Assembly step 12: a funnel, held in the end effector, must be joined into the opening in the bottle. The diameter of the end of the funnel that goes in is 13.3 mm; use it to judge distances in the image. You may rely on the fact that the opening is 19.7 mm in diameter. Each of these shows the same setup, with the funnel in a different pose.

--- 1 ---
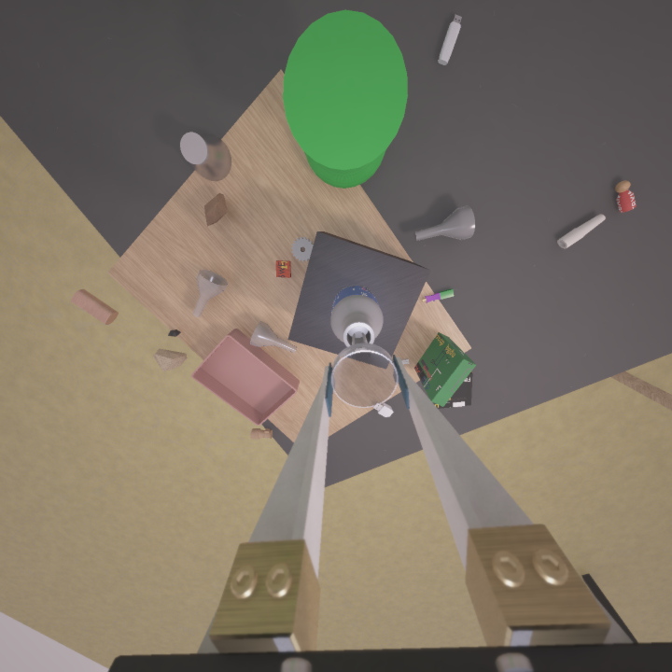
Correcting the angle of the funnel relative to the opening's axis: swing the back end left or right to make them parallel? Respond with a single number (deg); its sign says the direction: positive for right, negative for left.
0
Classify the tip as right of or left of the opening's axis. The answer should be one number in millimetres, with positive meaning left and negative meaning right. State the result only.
0.0
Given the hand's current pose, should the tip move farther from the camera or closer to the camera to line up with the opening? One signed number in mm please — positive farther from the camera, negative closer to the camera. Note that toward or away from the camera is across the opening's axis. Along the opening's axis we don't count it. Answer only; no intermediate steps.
0.0
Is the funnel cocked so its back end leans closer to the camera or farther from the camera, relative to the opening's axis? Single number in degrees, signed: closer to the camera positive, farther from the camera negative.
0
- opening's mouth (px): (358, 337)
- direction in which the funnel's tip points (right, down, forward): [0.03, -0.38, 0.93]

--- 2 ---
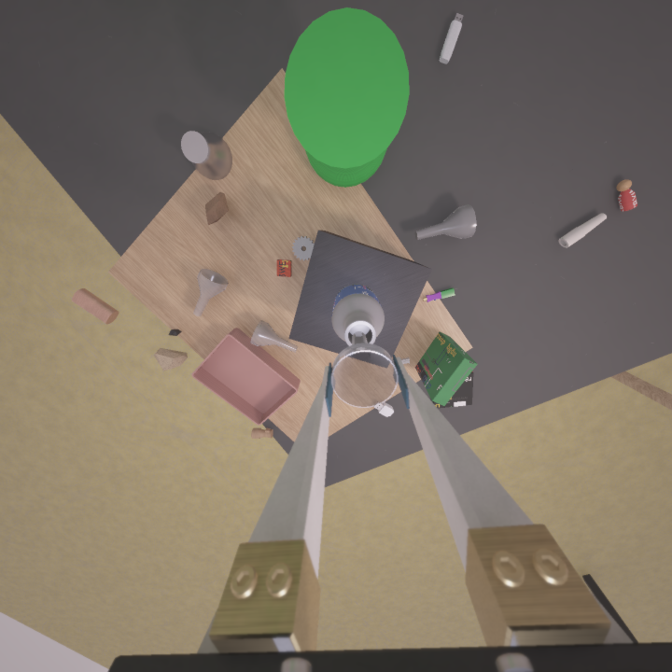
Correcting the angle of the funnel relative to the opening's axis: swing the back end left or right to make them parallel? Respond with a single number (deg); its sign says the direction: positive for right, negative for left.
0
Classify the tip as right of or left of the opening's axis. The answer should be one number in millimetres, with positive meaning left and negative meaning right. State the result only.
1.2
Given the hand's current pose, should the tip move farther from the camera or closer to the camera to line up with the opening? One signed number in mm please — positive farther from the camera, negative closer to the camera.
-1.2
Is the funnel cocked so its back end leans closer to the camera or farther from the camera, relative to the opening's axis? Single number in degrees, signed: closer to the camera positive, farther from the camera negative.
0
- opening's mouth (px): (360, 335)
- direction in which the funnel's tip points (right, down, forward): [0.03, -0.37, 0.93]
